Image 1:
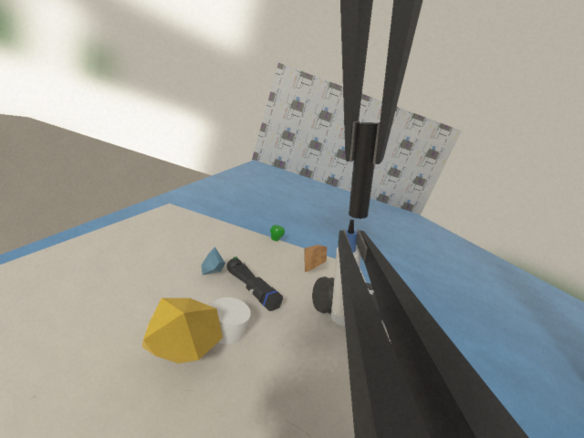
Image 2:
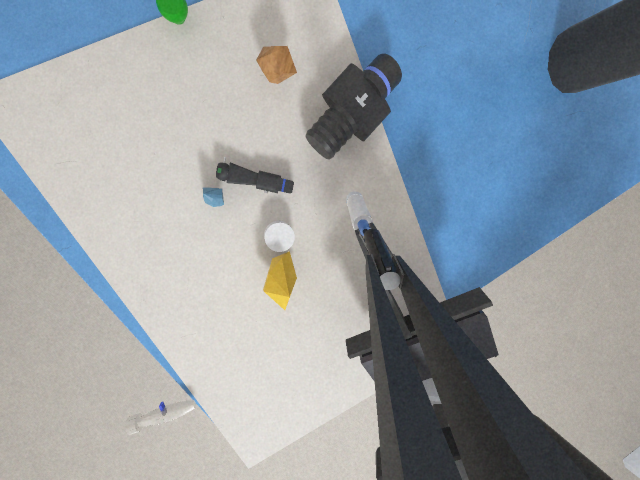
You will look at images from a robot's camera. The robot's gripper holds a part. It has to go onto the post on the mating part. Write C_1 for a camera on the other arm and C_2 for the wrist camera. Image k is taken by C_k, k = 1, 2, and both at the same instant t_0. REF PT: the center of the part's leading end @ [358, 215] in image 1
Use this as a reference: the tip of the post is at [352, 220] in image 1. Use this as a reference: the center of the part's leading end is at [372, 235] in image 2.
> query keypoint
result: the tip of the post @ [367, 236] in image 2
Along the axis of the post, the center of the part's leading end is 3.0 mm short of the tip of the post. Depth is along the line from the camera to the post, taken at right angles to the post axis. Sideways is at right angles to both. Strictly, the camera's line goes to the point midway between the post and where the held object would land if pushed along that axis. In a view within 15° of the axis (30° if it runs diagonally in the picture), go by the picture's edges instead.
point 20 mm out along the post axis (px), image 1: [355, 187]
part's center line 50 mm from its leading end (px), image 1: [368, 125]
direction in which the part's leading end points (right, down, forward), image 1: [0.01, 0.91, 0.41]
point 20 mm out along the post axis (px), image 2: [372, 251]
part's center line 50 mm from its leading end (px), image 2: [388, 280]
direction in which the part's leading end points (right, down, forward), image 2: [0.00, -0.46, 0.89]
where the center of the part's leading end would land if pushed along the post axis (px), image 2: [371, 233]
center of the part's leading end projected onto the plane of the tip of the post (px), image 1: [357, 219]

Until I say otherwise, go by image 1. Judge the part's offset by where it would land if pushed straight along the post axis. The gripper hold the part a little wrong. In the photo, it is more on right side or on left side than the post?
Right side

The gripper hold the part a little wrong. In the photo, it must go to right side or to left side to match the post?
Left side

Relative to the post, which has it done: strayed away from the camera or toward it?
away

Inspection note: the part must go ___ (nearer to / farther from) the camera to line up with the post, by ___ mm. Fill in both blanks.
Nearer to, 1 mm
